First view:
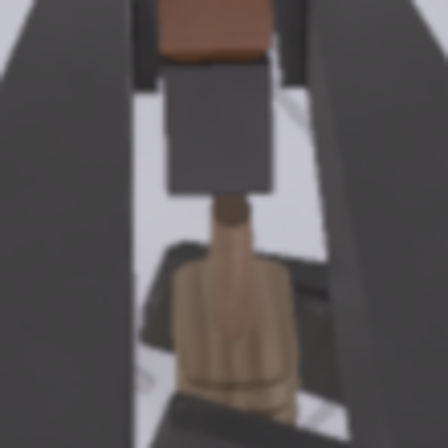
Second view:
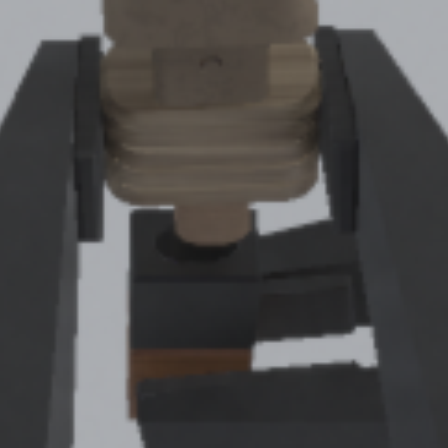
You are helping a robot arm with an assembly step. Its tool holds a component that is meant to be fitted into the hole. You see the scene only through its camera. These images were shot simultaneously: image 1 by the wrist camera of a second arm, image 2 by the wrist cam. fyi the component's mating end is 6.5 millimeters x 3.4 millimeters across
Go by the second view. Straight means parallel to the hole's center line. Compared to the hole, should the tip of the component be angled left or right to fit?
Left.
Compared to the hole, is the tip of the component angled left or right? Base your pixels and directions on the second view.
Right.
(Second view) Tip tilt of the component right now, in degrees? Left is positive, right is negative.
-3°
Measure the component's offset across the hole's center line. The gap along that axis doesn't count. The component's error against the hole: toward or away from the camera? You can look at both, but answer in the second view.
Toward
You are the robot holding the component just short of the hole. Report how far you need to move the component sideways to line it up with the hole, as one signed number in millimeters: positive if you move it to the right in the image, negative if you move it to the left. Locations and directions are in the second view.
-1 mm
